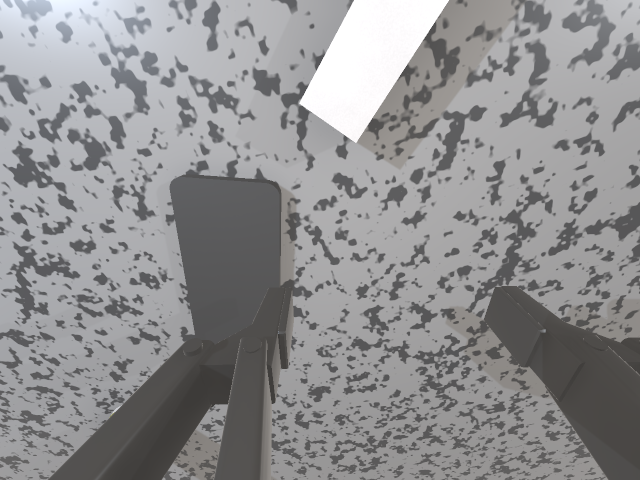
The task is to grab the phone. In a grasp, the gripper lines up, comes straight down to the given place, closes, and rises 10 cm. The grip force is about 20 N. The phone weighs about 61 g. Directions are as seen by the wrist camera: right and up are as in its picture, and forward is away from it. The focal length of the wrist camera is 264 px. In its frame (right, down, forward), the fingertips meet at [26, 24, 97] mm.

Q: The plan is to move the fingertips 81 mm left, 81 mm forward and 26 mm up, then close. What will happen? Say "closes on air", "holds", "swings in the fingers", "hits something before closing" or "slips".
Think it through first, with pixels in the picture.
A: Open fingertips: [185, 235] and [292, 235]
Their height above the table: 4 mm
Way in: a finger hits the phone at [178, 228].
Answer: hits something before closing

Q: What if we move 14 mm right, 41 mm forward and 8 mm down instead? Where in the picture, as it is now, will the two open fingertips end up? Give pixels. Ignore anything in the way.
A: [328, 300] and [465, 299]

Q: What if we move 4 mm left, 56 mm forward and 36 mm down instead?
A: [295, 342] and [419, 341]

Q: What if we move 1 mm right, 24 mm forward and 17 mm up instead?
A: [300, 254] and [456, 253]

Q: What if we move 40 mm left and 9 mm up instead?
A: [185, 278] and [380, 277]

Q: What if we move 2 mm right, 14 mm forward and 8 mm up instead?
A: [301, 277] and [472, 276]

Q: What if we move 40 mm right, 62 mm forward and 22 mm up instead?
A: [369, 242] and [489, 241]

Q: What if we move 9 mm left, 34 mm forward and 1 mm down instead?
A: [282, 288] and [427, 288]
